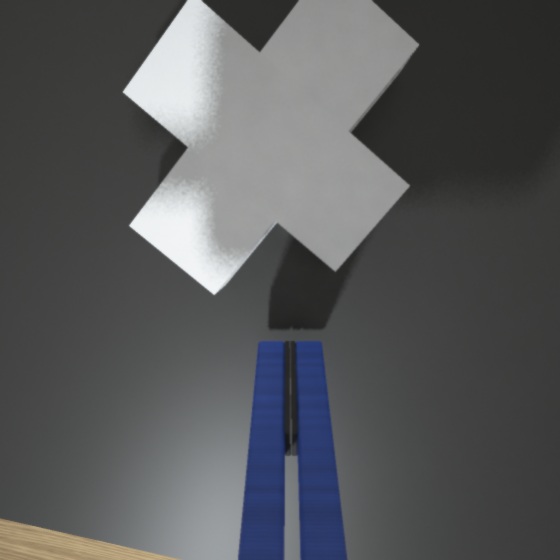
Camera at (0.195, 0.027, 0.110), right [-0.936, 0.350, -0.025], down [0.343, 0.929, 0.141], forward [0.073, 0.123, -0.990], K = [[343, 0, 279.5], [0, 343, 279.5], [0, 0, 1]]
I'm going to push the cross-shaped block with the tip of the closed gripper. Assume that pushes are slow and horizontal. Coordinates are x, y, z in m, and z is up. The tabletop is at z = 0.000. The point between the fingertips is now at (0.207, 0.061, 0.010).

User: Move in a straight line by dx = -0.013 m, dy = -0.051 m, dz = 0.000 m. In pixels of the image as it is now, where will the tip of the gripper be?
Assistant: (269, 175)

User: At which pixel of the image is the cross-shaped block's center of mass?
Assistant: (269, 147)

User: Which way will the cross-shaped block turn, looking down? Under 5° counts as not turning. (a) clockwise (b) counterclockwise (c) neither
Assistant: c

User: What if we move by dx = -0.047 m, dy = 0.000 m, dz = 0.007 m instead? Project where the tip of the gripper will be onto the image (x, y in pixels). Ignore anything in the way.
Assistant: (450, 305)
